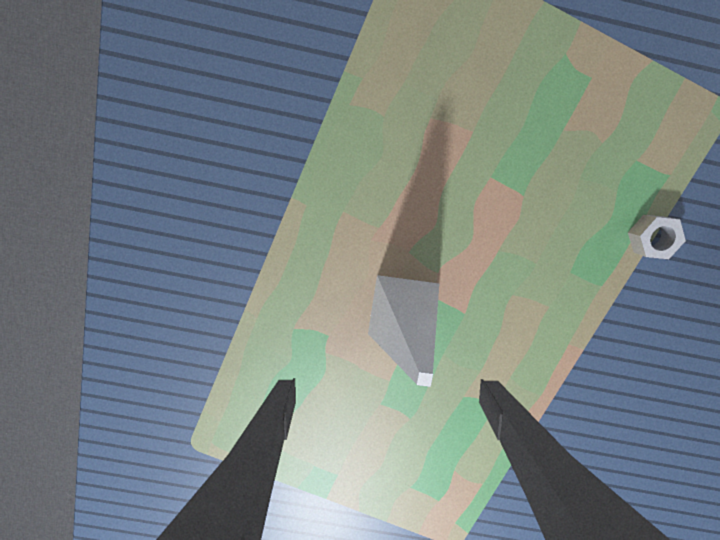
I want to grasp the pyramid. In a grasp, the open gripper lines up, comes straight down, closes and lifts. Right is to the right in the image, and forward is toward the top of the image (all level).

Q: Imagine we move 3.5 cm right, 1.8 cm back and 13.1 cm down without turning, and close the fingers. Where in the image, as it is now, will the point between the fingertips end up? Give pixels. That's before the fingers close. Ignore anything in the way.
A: [427, 309]

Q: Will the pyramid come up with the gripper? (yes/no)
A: no
